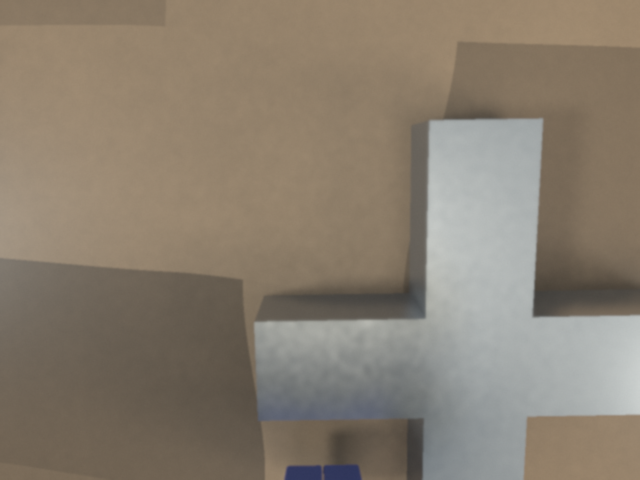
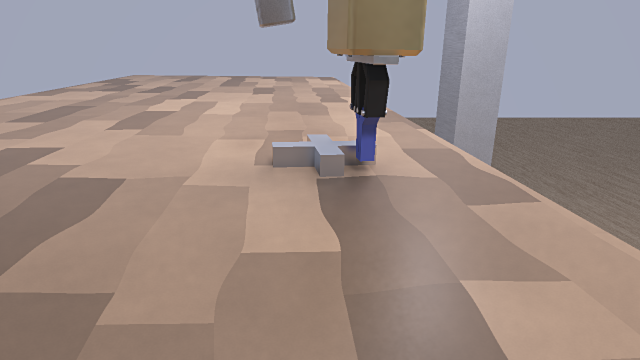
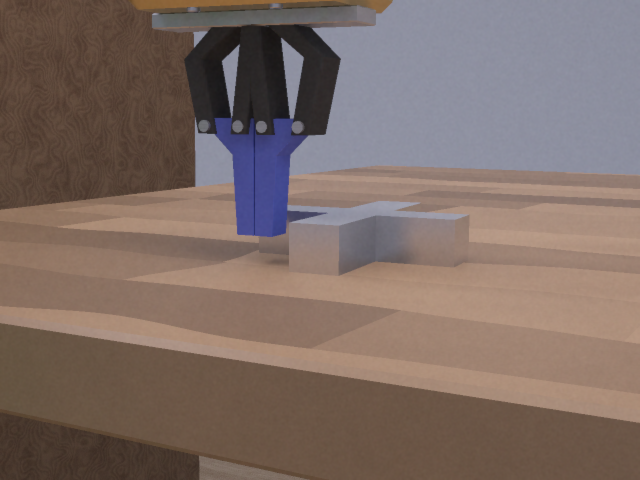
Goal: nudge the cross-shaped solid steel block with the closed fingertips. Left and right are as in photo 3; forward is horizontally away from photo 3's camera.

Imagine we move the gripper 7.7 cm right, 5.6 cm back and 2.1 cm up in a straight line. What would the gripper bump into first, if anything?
The cross-shaped solid steel block
